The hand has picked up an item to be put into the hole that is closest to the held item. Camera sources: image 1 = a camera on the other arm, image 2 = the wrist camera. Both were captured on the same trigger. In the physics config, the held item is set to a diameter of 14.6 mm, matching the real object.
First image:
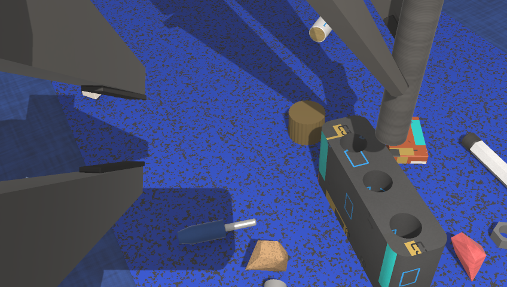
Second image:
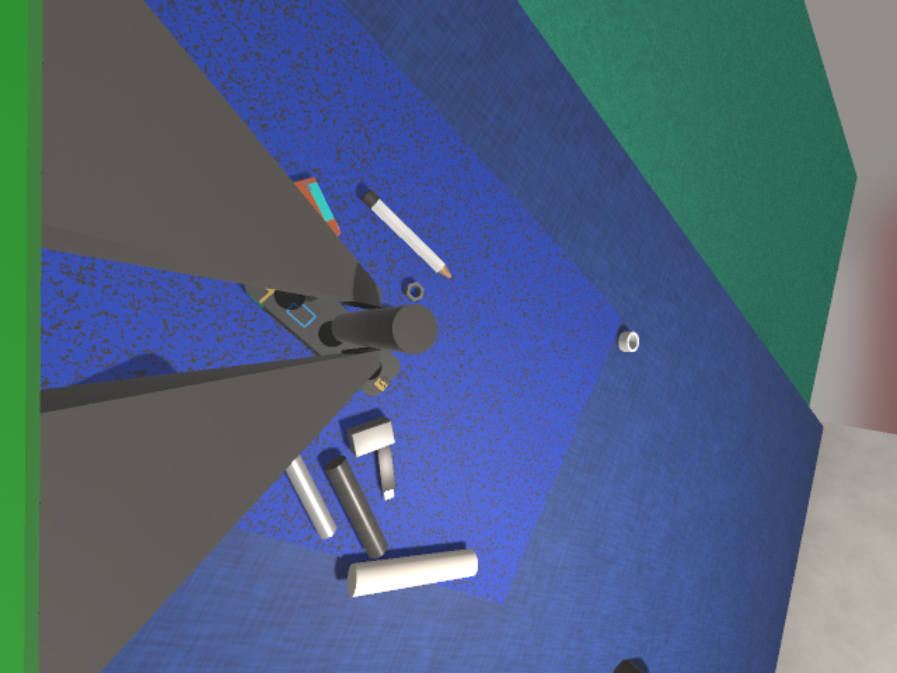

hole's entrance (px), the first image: x=377, y=181
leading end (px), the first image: x=390, y=134
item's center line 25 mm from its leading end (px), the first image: x=400, y=93
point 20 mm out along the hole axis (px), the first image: x=383, y=153
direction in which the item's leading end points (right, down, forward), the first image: [0.00, 0.71, 0.71]
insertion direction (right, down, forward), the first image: [0.03, 0.72, 0.70]
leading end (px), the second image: x=347, y=327
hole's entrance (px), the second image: x=332, y=333
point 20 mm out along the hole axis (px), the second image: x=340, y=334
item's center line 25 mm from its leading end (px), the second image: x=363, y=328
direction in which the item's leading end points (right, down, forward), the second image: [-0.52, -0.03, 0.85]
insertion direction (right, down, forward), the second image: [-0.50, -0.03, 0.87]
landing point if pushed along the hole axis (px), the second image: x=334, y=327
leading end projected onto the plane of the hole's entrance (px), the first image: x=382, y=177

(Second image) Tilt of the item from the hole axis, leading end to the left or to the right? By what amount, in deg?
1.7° left

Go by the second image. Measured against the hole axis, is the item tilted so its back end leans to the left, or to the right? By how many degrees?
1.7° right

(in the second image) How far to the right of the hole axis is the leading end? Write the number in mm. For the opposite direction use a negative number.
+1.2

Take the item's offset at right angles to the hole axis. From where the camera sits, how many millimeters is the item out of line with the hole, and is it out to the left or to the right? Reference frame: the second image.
1.2 mm, to the right

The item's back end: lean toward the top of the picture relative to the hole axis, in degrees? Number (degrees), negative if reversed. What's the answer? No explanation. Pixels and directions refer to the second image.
+0.2

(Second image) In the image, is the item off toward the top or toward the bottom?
Top

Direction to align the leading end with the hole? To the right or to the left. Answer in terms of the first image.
left
